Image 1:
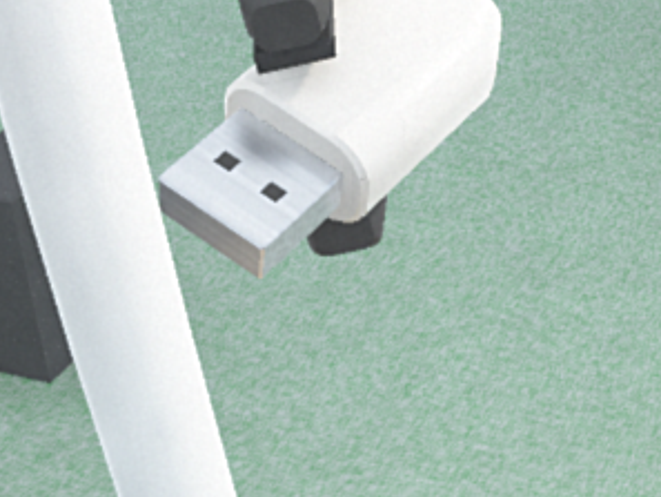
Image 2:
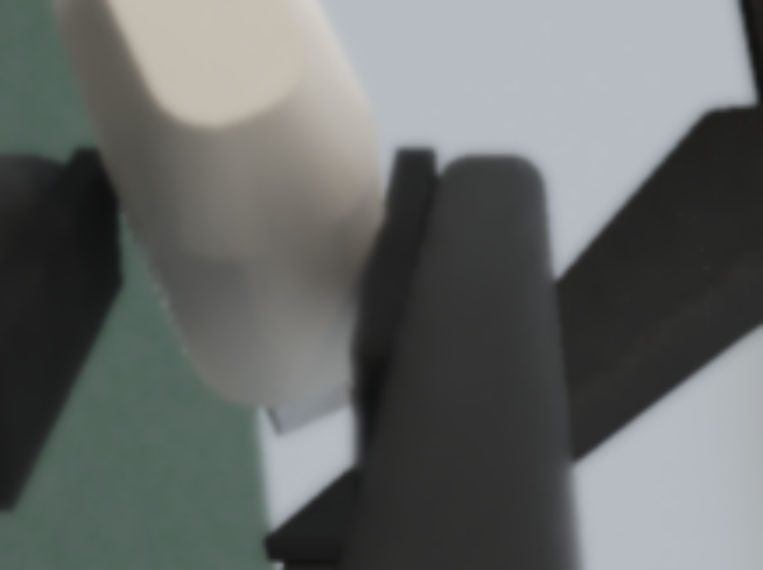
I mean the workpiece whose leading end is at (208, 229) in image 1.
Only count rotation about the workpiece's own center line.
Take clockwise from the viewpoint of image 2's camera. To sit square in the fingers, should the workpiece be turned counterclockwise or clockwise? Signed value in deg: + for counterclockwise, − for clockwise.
-26.3
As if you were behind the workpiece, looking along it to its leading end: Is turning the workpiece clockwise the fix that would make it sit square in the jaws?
yes
